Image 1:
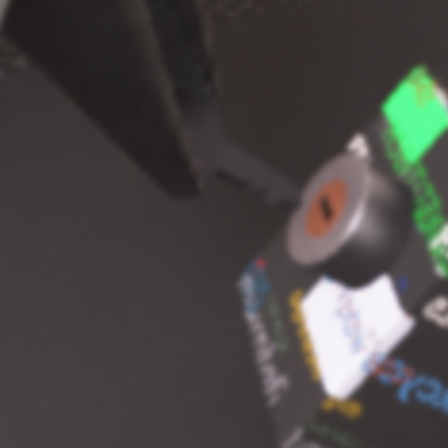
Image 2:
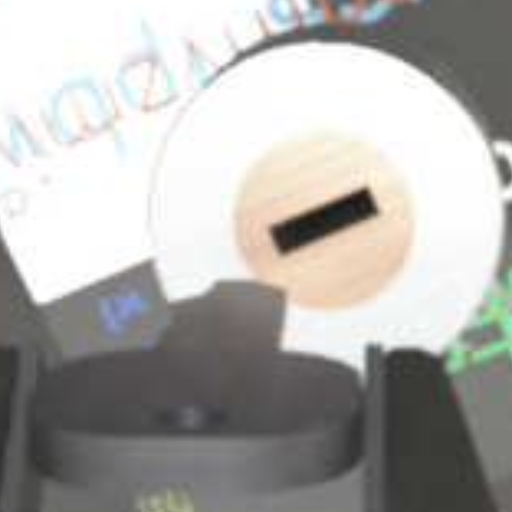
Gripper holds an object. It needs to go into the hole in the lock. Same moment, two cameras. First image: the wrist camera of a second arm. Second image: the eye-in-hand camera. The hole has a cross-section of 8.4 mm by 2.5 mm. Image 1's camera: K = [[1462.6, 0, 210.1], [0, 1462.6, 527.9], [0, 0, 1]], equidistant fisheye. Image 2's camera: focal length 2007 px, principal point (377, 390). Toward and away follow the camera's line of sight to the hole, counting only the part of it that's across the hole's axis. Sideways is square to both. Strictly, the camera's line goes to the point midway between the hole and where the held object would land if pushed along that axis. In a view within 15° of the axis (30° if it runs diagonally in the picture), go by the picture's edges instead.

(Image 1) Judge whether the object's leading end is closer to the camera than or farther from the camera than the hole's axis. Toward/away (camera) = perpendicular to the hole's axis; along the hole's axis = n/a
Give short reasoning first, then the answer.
Leading end at (299, 204), hole at (326, 208)
Gap along the axis ≈ 9.5 mm
Pushed straight in, it lands at (334, 223)
Its miss has a component of 14.8 px closer to the camera
Scale that way ≈ 2.25 px/mm
Offset = 14.8 / 2.25 = 6.6 mm
=> closer

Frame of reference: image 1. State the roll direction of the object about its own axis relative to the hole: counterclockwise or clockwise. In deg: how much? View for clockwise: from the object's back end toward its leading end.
24° clockwise

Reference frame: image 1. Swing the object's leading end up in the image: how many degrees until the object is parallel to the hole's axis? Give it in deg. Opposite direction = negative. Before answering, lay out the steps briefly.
Leading end at (299, 204)
20 mm back along its center line: (222, 158)
If it were straight, that would be at (221, 162)
The difference has a component of 3.8 px up in the image
At about 4.95 px/mm, that's 3.8 / 4.95 = 0.8 mm
Its back end leans asin(0.8 / 20) = 2° that way, so its leading end points down in the image
=> 2

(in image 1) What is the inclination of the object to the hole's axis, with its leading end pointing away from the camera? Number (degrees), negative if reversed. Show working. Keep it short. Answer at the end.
If it were straight, the object would be seen about 63° from end-on
It's seen about 64° from end-on
Its back end leans 64 - 63 = 1° farther from the camera, so its leading end points closer to the camera
=> -1
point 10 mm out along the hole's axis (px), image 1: (289, 188)
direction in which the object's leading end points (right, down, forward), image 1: [0.80, 0.36, 0.48]
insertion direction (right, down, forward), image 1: [0.81, 0.32, 0.49]
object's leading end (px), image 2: (232, 292)
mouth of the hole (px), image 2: (324, 220)
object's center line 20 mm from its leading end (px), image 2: (212, 367)
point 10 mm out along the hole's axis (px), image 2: (315, 247)
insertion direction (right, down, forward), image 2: [0.04, -0.27, 0.96]
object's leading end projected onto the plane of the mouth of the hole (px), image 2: (245, 265)
